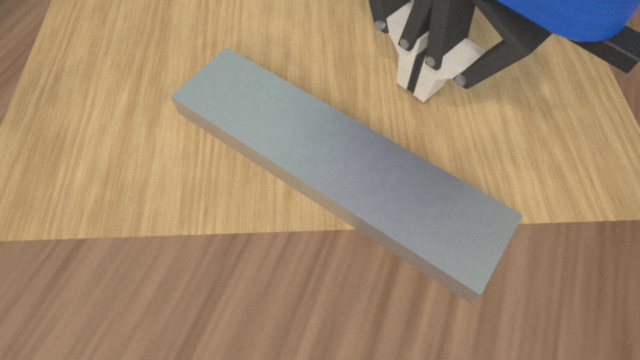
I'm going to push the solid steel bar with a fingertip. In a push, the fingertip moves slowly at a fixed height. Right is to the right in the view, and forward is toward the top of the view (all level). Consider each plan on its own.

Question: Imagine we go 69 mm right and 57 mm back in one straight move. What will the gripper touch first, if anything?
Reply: Nothing

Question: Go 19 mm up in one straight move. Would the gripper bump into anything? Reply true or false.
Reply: false

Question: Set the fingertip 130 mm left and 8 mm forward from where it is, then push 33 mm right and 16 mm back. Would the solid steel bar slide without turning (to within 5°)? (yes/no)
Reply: yes

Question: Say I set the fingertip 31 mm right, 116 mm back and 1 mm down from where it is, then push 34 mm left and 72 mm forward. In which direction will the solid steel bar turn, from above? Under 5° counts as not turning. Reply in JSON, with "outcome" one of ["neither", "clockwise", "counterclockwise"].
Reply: {"outcome": "counterclockwise"}

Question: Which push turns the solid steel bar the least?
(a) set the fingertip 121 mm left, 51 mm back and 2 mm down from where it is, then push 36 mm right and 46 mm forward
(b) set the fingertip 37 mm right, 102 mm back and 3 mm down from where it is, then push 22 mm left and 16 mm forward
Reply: (b)

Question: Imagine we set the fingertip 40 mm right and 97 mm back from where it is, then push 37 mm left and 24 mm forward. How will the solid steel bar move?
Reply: It slides along with almost no turn.
